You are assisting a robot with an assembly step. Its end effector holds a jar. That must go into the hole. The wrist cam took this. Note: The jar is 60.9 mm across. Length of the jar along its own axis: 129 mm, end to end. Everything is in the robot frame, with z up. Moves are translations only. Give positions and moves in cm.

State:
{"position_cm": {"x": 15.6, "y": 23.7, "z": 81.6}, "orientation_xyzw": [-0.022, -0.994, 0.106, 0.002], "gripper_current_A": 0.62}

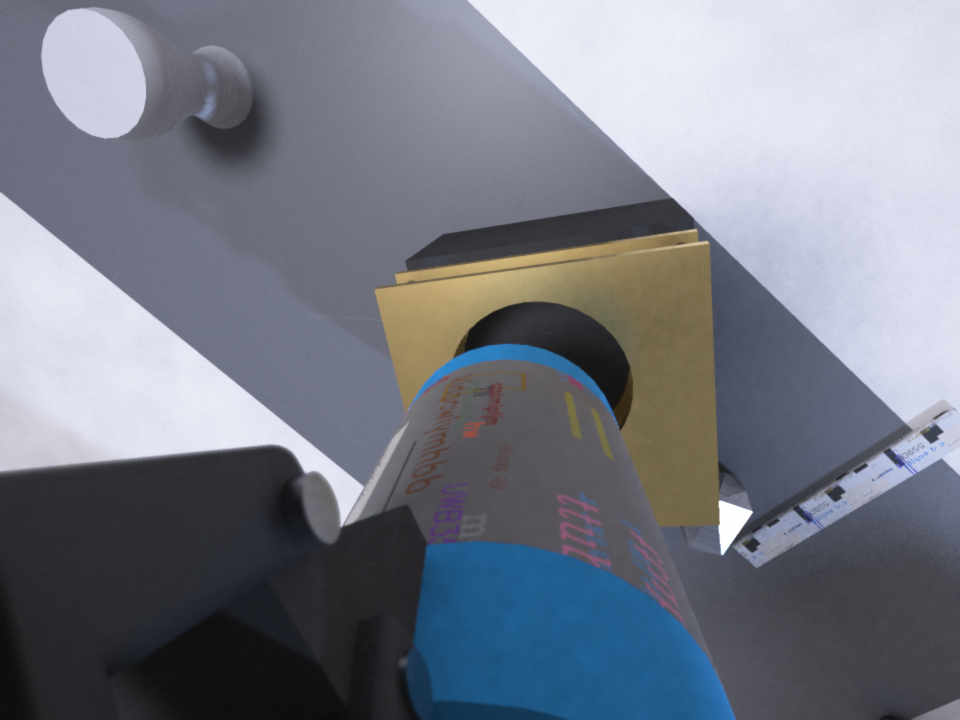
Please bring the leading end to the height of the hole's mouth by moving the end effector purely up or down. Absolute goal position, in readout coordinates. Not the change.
{"x": 15.6, "y": 23.7, "z": 78.2}
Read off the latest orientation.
[-0.022, -0.994, 0.106, 0.002]
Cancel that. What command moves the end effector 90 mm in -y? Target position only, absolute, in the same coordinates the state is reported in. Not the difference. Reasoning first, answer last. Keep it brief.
Now at {"x": 15.6, "y": 23.7, "z": 81.6}
Move by {"x": 0.0, "y": -9.0, "z": 0.0}
x: 15.6 + 0.0 = 15.6
y: 23.7 - 9.0 = 14.7
z: 81.6 + 0.0 = 81.6
Final answer: {"x": 15.6, "y": 14.7, "z": 81.6}
